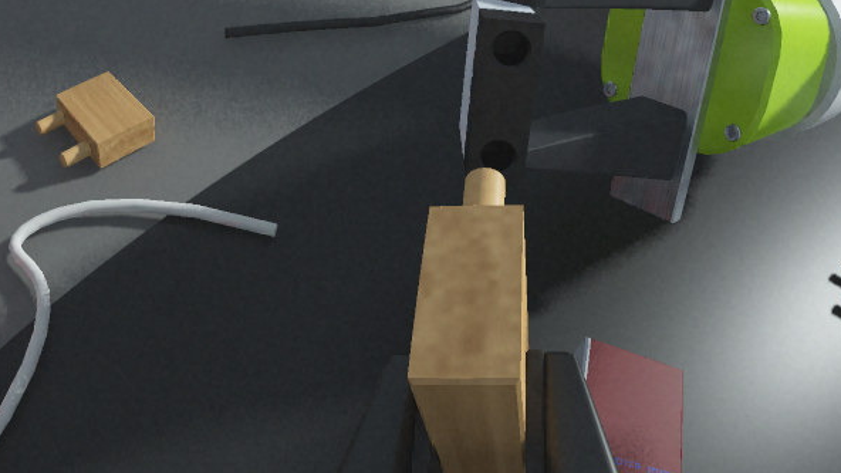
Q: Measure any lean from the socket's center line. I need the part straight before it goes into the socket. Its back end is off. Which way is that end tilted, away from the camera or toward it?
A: Away from the camera.
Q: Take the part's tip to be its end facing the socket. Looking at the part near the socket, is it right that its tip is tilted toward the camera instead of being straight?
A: Yes
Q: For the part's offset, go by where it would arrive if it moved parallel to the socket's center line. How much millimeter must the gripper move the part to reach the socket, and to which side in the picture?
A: 6.3 mm to the right
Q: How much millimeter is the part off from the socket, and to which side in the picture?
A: 6.3 mm to the left
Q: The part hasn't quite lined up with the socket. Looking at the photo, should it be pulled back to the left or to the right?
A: It should be pulled back to the right.
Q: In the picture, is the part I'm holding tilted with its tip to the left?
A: No
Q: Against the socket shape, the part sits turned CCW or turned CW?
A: CCW
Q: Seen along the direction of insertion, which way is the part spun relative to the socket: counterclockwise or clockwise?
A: It's spun counterclockwise.
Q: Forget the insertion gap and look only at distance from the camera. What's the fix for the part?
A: Move it toward the camera.
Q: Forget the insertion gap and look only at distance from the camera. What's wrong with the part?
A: Too far from the camera.
